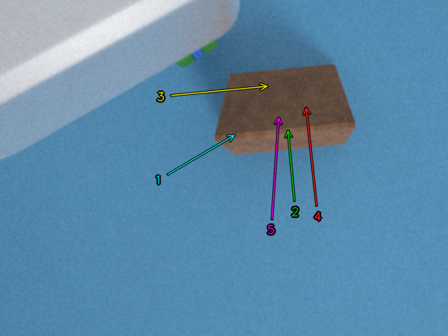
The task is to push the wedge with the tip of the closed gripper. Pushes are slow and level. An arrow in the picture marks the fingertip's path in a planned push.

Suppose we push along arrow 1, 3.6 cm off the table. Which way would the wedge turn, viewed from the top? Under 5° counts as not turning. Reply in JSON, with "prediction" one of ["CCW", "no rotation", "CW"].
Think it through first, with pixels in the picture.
The push goes from [167, 174] to [234, 135].
In the picture, it goes mostly right.
The center of mass is at [286, 113]. Projected to the push's height, it's at [283, 103].
The push's line passes through the center of mass.
Pushing right, through the center of mass, slides it with almost no turn.
Answer: {"prediction": "no rotation"}
